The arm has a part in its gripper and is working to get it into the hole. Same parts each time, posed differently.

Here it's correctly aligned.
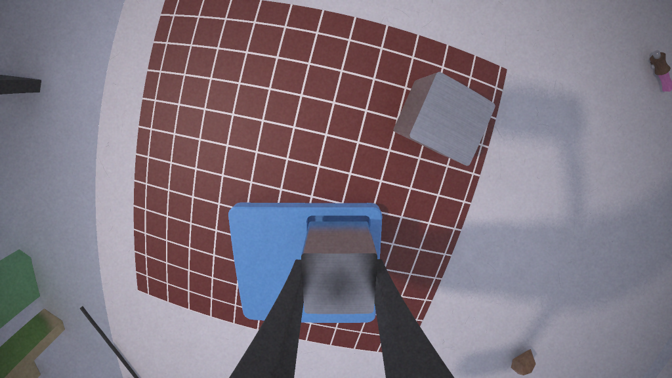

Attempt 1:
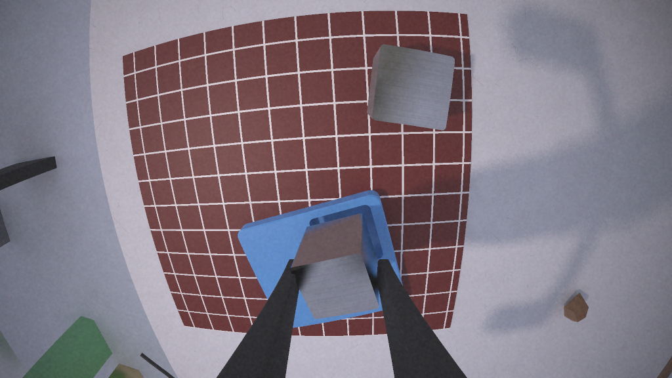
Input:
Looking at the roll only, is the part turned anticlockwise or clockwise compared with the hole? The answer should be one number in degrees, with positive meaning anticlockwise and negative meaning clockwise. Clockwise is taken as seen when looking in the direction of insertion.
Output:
1

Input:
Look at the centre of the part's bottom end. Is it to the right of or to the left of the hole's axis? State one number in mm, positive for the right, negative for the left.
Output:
-2.9

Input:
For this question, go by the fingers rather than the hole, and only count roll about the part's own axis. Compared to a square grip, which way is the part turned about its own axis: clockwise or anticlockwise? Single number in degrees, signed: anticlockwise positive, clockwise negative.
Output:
18

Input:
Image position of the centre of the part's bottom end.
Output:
(342, 245)

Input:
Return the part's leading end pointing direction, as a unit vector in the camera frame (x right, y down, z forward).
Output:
[0.10, -0.36, 0.93]

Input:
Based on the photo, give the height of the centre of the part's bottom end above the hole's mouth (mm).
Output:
8.5

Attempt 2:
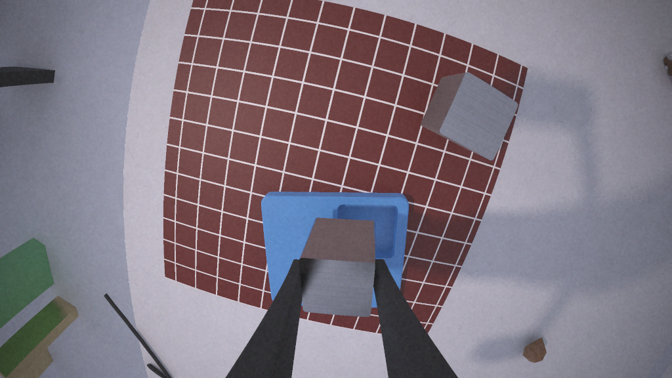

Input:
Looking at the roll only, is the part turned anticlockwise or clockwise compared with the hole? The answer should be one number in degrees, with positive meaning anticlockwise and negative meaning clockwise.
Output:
-1

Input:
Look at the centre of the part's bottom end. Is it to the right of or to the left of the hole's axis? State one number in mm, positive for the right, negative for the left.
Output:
-15.7

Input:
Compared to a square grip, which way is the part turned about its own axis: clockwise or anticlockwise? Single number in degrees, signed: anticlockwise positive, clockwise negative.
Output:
0

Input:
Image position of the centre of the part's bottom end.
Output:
(344, 245)

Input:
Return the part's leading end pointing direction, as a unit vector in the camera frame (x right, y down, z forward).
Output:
[0.12, -0.36, 0.92]

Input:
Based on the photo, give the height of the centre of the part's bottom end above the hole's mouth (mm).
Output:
19.1

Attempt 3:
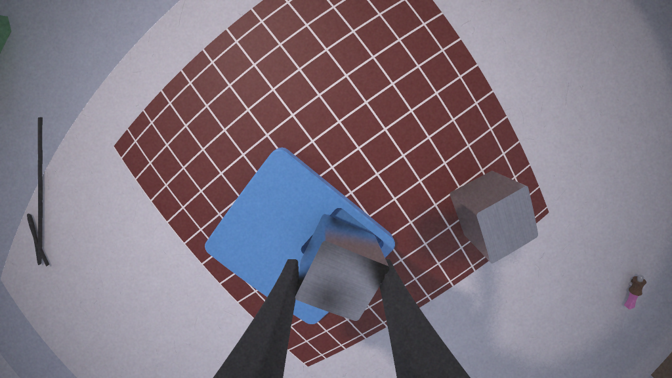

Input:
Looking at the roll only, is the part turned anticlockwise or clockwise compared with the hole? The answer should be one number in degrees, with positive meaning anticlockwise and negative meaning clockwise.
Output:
15

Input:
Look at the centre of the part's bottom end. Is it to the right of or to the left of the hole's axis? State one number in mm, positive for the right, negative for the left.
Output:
-3.1

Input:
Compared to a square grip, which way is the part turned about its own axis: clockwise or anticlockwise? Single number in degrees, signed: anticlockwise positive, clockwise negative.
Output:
-25

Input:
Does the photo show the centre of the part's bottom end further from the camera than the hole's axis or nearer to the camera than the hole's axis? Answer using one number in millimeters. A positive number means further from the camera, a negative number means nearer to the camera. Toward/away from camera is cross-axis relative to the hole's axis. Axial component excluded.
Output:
-0.6

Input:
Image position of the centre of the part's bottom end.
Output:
(337, 249)

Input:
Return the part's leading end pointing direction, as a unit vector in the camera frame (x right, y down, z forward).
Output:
[-0.04, -0.21, 0.98]

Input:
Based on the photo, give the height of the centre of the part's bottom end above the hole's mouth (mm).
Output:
4.9

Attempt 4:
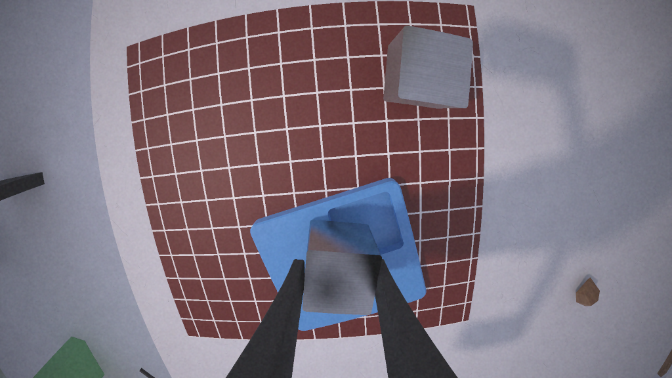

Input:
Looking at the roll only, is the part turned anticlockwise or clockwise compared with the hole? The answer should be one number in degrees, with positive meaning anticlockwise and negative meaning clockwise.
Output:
-24

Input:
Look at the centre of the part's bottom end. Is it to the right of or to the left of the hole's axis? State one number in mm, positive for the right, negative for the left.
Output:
-21.3

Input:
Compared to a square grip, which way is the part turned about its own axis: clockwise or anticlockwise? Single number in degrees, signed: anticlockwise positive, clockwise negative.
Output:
-6

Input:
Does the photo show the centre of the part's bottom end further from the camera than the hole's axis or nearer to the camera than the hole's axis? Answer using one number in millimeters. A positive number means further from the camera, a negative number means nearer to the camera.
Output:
9.5

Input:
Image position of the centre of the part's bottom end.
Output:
(336, 248)

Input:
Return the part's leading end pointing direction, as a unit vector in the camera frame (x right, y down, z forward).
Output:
[-0.04, -0.24, 0.97]

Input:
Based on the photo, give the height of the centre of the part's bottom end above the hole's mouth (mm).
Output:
2.9

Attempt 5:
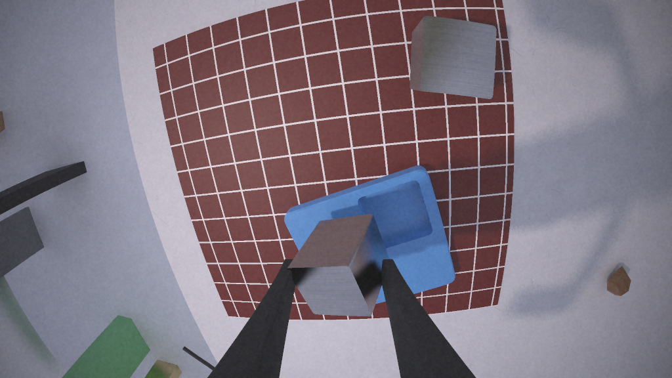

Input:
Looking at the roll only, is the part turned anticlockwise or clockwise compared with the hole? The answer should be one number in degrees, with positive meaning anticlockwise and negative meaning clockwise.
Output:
-2

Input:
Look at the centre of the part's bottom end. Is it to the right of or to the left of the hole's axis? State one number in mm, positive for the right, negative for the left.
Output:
-27.5

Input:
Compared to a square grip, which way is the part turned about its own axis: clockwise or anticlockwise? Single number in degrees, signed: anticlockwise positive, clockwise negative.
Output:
22

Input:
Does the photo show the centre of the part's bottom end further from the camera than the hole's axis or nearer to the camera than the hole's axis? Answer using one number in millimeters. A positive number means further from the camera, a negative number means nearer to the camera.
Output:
10.6

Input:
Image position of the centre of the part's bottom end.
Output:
(354, 241)

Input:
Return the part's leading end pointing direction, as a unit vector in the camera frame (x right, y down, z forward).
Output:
[0.34, -0.48, 0.81]

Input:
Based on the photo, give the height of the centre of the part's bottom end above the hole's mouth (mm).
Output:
15.4

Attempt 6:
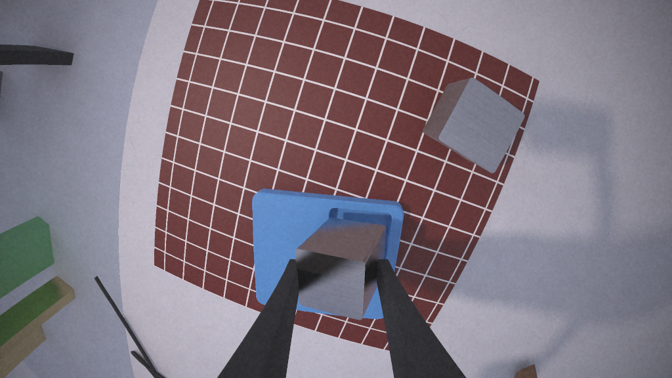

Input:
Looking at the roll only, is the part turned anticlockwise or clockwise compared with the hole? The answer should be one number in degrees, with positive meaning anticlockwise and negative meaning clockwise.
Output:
4

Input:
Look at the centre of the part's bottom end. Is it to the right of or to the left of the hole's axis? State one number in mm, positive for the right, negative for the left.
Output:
-1.1

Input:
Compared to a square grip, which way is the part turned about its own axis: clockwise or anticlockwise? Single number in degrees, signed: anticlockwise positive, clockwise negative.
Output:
0

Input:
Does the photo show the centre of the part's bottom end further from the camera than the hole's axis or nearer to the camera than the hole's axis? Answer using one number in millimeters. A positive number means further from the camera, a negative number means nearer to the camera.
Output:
1.5

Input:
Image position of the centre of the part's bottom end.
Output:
(355, 248)

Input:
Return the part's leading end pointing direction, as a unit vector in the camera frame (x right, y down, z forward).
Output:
[0.37, -0.28, 0.89]

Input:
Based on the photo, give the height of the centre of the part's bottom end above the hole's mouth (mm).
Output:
10.8

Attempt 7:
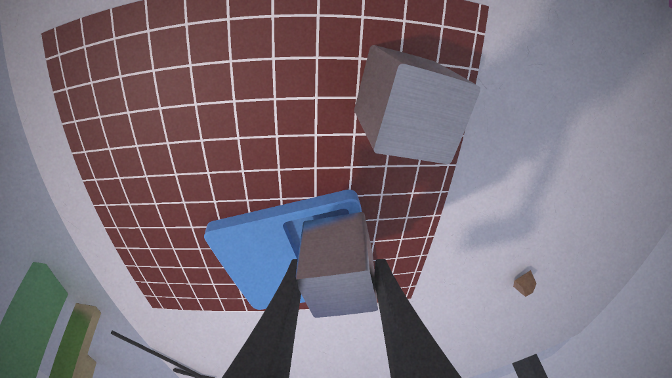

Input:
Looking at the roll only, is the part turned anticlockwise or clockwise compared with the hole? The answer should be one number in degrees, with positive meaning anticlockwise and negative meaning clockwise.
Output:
1

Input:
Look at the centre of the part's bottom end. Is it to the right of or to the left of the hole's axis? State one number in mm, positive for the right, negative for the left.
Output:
11.0

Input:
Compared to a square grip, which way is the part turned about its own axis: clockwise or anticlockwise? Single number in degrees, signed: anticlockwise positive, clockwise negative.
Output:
12

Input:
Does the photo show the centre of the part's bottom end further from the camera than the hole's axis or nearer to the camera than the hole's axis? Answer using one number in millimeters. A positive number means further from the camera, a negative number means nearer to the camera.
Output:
-1.2

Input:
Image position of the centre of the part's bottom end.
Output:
(339, 238)

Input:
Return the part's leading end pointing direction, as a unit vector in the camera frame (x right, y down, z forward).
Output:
[0.01, -0.57, 0.82]

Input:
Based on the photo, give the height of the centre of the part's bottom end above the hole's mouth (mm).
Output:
3.8
